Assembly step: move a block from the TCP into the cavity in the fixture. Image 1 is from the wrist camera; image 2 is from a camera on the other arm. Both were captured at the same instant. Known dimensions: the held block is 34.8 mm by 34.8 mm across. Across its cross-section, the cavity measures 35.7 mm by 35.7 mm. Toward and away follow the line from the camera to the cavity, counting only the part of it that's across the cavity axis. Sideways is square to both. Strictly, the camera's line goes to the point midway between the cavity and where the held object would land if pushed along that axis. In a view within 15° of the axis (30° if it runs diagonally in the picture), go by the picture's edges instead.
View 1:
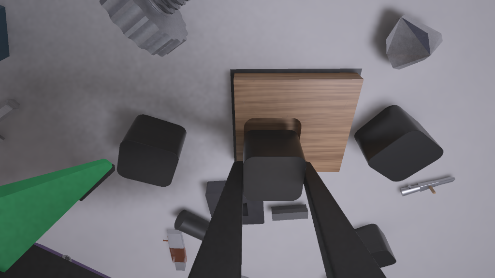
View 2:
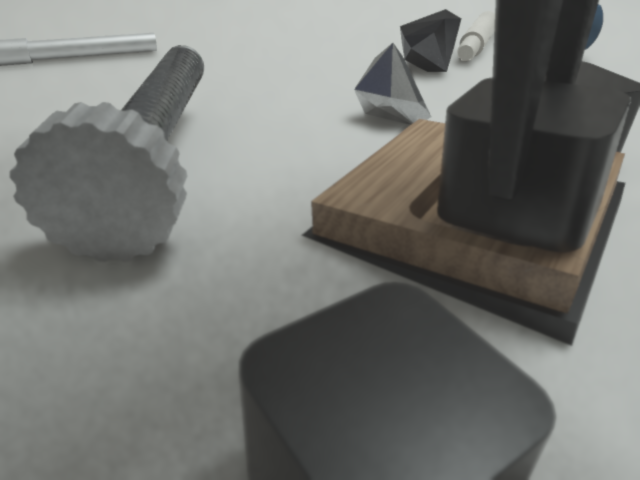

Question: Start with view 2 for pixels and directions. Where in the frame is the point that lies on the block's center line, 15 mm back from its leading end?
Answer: (529, 151)
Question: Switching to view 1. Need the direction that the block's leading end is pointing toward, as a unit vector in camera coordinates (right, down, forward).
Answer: [0.00, -0.56, 0.83]
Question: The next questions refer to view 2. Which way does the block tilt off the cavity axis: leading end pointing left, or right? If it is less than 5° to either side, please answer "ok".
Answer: ok
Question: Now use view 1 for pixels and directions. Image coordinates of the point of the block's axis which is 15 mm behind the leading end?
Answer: (271, 166)
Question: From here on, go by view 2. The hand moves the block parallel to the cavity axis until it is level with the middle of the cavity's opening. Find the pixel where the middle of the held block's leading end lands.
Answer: (518, 209)
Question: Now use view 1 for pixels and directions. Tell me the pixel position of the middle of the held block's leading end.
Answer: (270, 151)
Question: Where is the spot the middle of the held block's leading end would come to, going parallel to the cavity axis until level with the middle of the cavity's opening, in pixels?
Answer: (270, 151)
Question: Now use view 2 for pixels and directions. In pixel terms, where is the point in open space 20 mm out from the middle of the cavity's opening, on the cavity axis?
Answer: (502, 128)
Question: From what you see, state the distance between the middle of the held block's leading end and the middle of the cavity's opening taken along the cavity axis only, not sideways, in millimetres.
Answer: 0.9 mm
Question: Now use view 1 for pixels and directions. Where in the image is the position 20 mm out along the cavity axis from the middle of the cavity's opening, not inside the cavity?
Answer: (274, 161)
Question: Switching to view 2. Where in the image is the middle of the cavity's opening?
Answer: (490, 200)
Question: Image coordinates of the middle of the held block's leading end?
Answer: (519, 205)
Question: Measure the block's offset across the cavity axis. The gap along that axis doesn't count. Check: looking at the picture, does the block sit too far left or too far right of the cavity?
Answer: Too far right
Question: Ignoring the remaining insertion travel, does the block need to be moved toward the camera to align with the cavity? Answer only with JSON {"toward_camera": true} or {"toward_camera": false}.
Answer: {"toward_camera": false}
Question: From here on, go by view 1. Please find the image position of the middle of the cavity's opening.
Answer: (271, 141)
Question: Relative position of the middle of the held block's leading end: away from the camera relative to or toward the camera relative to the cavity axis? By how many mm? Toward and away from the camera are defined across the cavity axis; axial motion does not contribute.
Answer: away, 7.3 mm
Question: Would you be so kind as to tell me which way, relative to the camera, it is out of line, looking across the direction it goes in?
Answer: Away from the camera
